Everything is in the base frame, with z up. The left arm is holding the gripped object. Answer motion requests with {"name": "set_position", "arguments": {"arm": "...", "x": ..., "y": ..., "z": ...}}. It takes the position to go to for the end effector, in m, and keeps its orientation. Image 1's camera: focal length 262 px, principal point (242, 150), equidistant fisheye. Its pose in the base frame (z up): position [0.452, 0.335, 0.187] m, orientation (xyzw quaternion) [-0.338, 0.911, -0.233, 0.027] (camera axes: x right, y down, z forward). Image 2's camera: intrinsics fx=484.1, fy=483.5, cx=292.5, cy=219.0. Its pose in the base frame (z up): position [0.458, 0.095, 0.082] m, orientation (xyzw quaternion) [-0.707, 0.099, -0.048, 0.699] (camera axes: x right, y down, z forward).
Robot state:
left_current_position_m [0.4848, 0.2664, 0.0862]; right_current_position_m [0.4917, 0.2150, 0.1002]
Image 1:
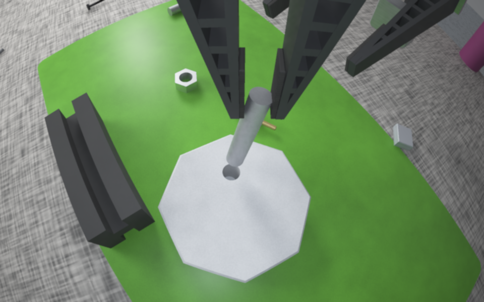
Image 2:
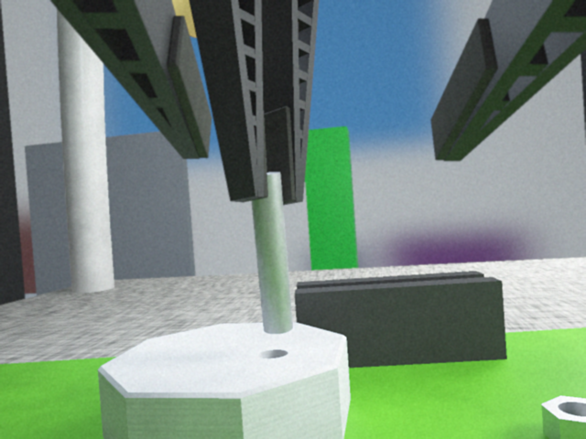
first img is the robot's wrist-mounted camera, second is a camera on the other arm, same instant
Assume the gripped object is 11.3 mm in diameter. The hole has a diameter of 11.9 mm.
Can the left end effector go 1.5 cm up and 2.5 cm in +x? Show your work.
Now at [0.4848, 0.2664, 0.0862]
Move by [0.0250, 0.0000, 0.0150]
x: 0.4848 + 0.0250 = 0.5098
y: 0.2664 + 0.0000 = 0.2664
z: 0.0862 + 0.0150 = 0.1012
Answer: {"name": "set_position", "arguments": {"arm": "left", "x": 0.5098, "y": 0.2664, "z": 0.1012}}
